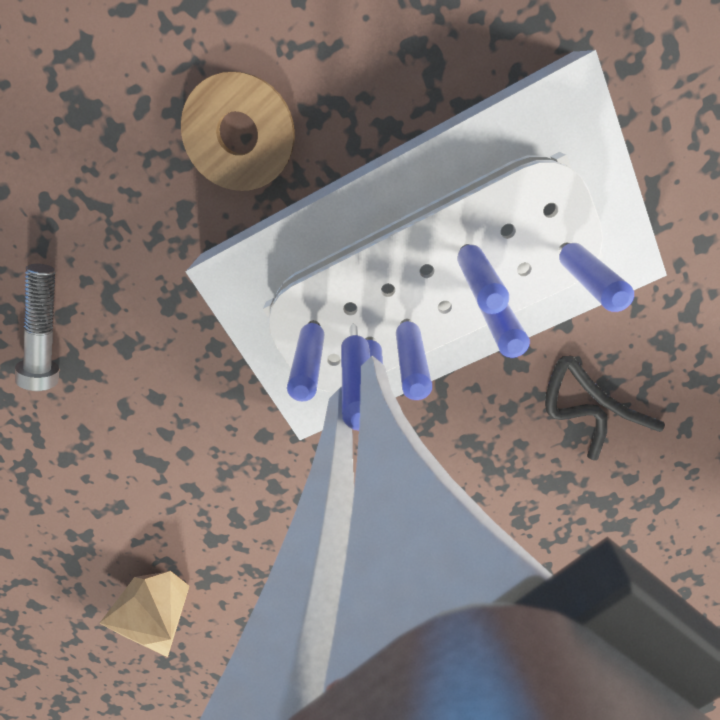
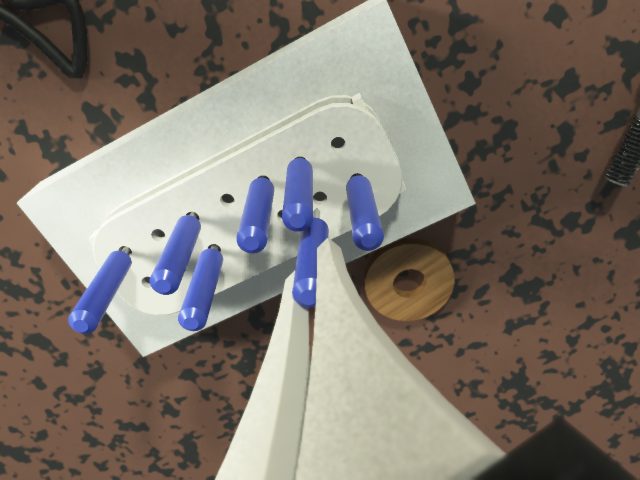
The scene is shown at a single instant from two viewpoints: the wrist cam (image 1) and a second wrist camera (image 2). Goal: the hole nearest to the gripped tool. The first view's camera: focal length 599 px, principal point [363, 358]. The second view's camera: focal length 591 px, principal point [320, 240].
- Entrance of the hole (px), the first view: [350, 308]
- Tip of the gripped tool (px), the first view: [353, 323]
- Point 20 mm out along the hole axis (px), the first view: [349, 332]
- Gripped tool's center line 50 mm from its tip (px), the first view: [359, 407]
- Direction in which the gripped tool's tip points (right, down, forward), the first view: [-0.04, -0.46, 0.89]
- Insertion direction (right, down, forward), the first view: [0.00, -0.44, 0.90]
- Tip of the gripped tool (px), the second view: [316, 208]
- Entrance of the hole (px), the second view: [319, 198]
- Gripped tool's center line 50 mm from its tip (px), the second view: [309, 285]
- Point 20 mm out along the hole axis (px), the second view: [320, 223]
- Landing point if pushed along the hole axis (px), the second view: [316, 195]
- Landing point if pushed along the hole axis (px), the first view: [353, 311]
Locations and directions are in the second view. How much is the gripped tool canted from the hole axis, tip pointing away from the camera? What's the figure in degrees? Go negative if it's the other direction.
1
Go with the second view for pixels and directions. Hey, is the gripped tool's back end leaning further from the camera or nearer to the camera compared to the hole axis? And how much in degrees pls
Nearer, 1°
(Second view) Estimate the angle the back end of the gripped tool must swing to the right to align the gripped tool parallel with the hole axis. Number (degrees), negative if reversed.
2
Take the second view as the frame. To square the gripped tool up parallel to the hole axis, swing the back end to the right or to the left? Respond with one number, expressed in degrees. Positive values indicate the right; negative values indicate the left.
2
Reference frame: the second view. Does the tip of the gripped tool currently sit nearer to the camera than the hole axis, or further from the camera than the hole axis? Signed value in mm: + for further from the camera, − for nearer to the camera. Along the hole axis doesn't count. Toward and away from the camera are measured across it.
-1
